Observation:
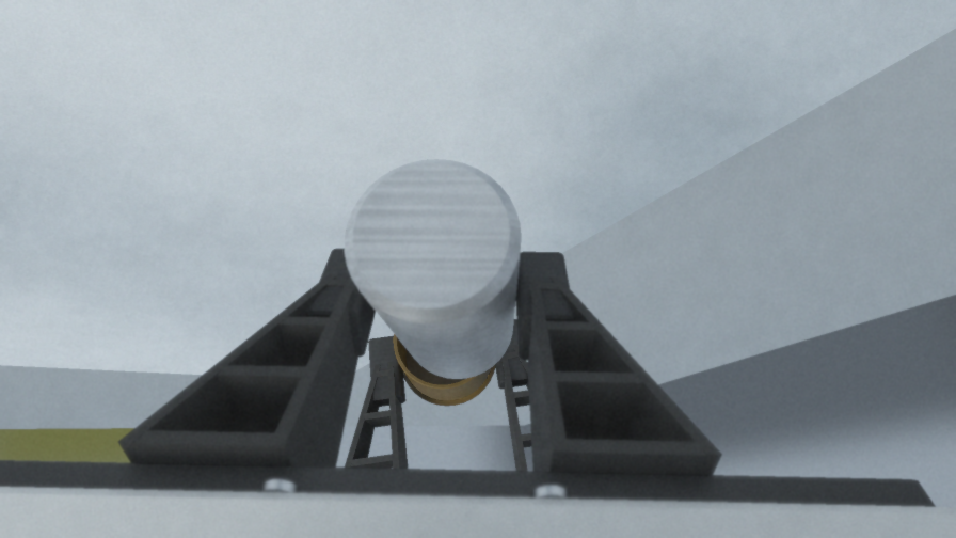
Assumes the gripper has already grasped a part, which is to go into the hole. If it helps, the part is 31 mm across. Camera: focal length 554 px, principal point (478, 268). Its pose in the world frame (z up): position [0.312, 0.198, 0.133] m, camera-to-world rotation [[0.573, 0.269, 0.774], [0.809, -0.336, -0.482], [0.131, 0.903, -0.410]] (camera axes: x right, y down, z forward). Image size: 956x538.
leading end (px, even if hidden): (458, 325)
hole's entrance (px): (443, 338)
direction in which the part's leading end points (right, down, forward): [0.04, 0.33, 0.94]
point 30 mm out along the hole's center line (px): (436, 310)
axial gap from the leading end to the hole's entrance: 29.0 mm

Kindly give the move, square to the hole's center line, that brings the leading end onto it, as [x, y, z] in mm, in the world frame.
[-3.5, -4.8, -4.9]

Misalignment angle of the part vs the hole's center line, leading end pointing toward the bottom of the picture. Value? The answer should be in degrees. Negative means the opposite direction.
-2.7

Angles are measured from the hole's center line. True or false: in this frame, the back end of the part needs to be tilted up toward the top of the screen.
True

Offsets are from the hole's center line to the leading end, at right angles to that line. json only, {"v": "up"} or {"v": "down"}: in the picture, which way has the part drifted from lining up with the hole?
{"v": "down"}

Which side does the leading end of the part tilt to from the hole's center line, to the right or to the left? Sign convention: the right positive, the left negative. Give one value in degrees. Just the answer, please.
1.5

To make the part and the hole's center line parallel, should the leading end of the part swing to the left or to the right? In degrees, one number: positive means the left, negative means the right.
1.5

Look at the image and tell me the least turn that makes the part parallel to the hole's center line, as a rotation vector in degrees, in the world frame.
[-1, -2, -2]

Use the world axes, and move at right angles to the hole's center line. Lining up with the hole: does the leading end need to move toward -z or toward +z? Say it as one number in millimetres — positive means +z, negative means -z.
-4.9
